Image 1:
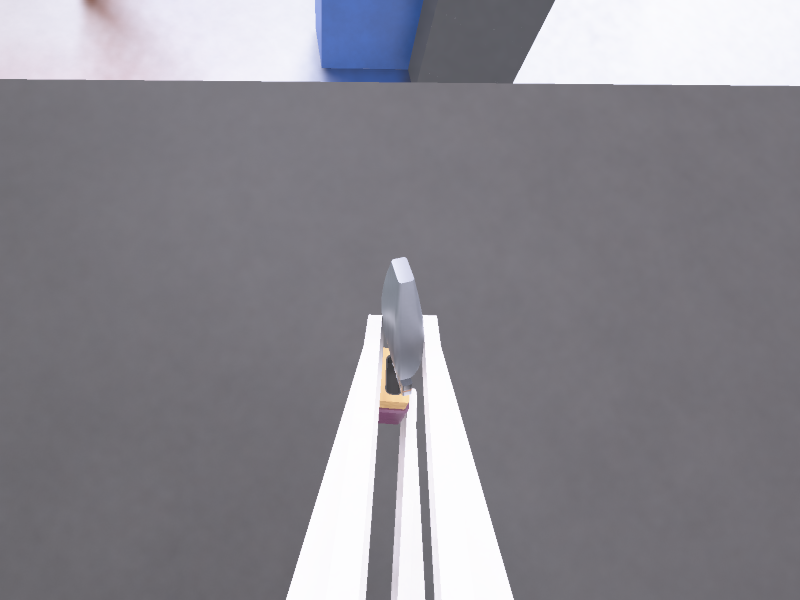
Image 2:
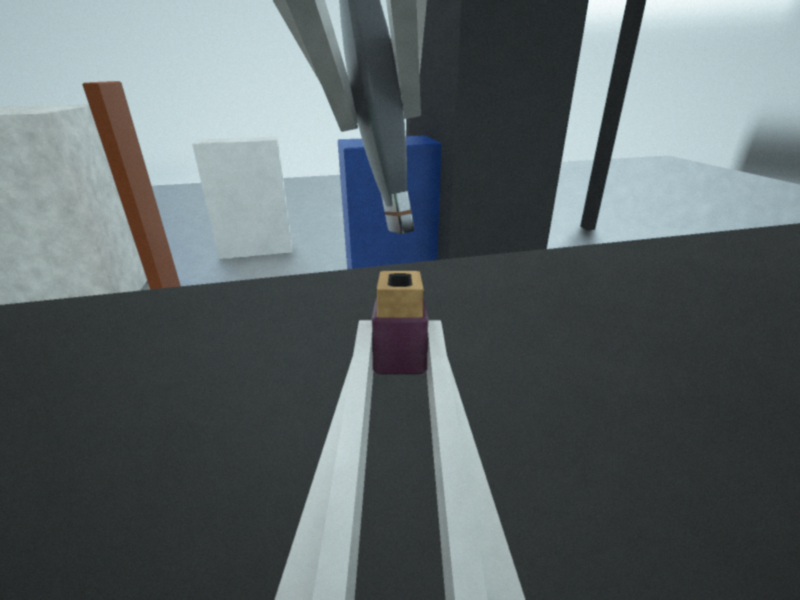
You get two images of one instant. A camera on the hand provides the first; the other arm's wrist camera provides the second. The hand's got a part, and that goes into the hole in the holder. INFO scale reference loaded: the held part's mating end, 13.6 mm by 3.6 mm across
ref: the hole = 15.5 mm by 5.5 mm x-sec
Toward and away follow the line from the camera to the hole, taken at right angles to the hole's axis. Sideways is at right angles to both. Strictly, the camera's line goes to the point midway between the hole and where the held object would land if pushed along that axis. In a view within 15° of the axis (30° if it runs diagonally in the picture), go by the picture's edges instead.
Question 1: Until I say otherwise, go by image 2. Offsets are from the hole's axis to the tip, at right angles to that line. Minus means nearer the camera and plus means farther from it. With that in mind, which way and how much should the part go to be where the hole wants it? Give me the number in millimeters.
+8 mm
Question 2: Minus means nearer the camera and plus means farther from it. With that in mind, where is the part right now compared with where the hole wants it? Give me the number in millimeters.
-8 mm
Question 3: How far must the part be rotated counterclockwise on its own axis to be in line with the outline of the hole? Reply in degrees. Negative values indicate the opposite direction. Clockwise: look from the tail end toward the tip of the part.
-16
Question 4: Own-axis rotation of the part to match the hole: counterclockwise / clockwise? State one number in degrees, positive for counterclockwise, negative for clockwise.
-16
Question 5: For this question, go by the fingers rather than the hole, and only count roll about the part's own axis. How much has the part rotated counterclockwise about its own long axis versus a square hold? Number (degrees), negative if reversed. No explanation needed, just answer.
+16
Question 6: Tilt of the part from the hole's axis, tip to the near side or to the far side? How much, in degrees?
0°
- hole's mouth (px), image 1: (394, 374)
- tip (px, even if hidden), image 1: (401, 378)
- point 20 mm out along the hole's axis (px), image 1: (404, 352)
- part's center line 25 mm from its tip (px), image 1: (402, 345)
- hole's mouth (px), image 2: (399, 279)
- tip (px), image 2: (400, 230)
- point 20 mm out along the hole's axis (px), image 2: (399, 208)
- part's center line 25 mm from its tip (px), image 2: (381, 129)
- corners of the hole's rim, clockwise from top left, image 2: (391, 273), (408, 273), (410, 286), (389, 286)
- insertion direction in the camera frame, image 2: [0.00, 0.96, 0.28]
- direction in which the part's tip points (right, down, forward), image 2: [0.19, 0.94, 0.27]
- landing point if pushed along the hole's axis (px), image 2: (400, 286)
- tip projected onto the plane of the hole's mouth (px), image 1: (394, 392)
